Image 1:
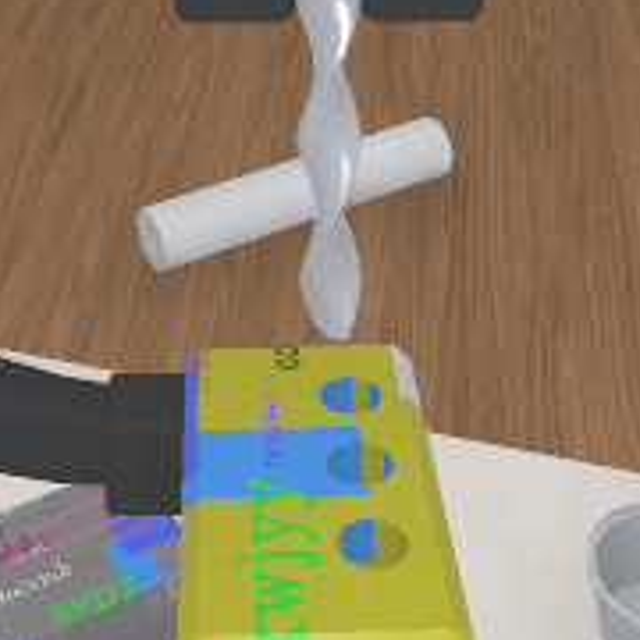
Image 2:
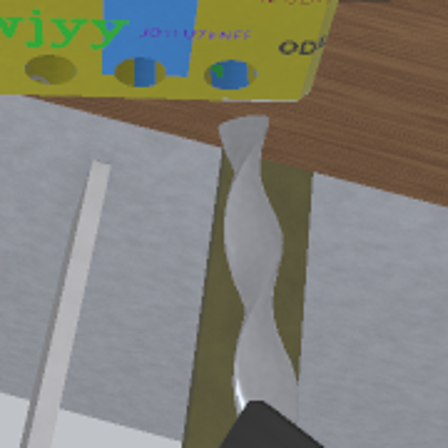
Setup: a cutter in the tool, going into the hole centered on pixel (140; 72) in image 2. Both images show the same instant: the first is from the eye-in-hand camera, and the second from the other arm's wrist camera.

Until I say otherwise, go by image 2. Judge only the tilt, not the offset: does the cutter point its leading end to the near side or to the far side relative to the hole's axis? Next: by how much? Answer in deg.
0.0°
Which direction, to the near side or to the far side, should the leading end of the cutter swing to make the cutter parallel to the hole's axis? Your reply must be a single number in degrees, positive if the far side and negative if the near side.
0.0
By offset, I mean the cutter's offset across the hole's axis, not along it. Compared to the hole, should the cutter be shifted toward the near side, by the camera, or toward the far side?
Toward the far side, 0.6 mm.
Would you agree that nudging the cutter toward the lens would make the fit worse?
Yes
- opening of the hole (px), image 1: [360, 463]
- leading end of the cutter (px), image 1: [330, 324]
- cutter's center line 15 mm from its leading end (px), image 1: [329, 171]
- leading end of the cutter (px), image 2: [243, 123]
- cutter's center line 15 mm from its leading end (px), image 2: [255, 267]
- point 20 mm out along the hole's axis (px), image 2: [141, 251]
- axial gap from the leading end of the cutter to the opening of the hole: 6.9 mm
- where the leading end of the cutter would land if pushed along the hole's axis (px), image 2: [238, 66]
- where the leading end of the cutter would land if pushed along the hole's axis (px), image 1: [330, 391]
